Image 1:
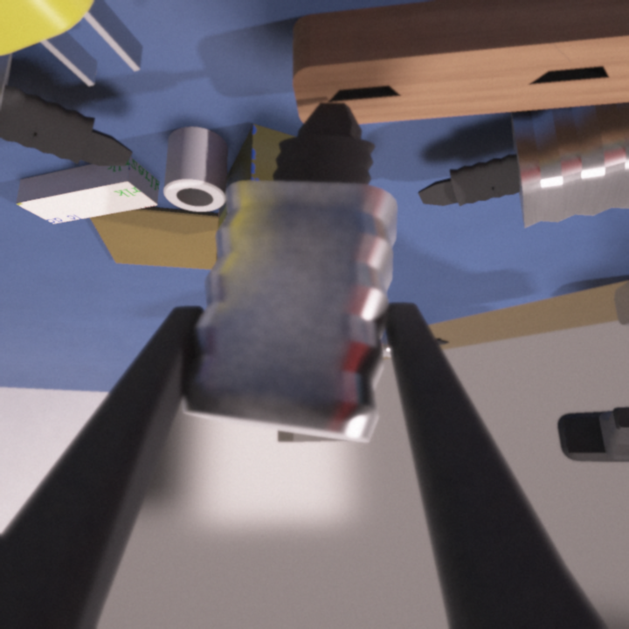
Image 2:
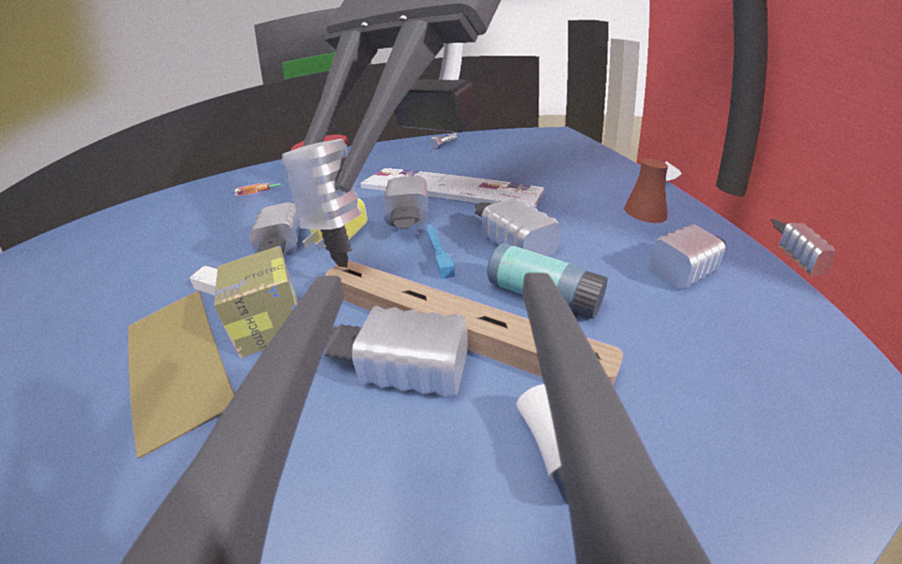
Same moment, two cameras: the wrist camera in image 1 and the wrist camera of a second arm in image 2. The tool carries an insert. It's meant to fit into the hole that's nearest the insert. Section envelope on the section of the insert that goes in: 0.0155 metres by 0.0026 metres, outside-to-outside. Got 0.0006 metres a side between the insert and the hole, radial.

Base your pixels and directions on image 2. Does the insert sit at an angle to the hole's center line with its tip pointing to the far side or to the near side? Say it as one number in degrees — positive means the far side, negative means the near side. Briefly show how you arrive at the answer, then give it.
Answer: Tip at (343, 266)
50 mm back along its center line: (322, 189)
If it were straight, that would be at (327, 192)
The difference has a component of 4.3 px to the far side
At about 0.59 px/mm, that's 4.3 / 0.59 = 7.3 mm
Its tail end leans asin(7.3 / 50) = 8° that way, so its tip points to the near side
Answer: -8
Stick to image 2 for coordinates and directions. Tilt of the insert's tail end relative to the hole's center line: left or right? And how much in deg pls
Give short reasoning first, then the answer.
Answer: Tip at (343, 266)
50 mm back along its center line: (322, 189)
If it were straight, that would be at (327, 192)
The difference has a component of 4.3 px left
At about 1.75 px/mm, that's 4.3 / 1.75 = 2.5 mm
Its tail end leans asin(2.5 / 50) = 3° that way, so its tip points right
Answer: 3 deg left
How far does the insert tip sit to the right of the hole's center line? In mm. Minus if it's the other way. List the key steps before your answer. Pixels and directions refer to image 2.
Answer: Tip at (343, 266), hole at (353, 272)
Gap along the axis ≈ 2.3 mm
Pushed straight in, it lands at (344, 269)
Its miss has a component of 8.0 px left
Scale that way ≈ 1.6 px/mm
Offset = 8.0 / 1.6 = 5.0 mm
Answer: -5.0
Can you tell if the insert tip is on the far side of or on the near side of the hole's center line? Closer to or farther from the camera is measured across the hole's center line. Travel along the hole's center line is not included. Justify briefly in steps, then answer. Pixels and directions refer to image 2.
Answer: Image 2: tip at (343, 266), hole at (353, 272)
Image 1: tip at (332, 104), hole at (364, 93)
Let g be the gap along the axis, d the offset away from image 2's camera, and s the offset to the right in image 2
s ≈ -5.0 mm
In image 2 it looks 5.0 mm out along the axis: 0.85 g + 0.53 d + 0.01 s = 5.0
In image 1 it looks 1.7 mm out along the axis: 0.75 g - 0.44 d - 0.5 s = 1.7
Solving: g = 2.3 mm, d = 5.8 mm
Answer: far side
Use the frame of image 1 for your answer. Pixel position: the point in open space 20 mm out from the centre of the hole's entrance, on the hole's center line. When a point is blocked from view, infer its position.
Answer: (367, 166)
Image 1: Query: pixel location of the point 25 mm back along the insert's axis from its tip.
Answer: (318, 194)
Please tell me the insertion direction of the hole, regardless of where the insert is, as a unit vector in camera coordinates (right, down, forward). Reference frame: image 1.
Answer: [-0.01, -0.97, 0.26]
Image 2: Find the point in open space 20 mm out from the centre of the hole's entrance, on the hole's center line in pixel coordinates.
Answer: (346, 244)
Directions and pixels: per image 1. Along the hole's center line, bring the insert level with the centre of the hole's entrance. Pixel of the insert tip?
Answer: (332, 96)
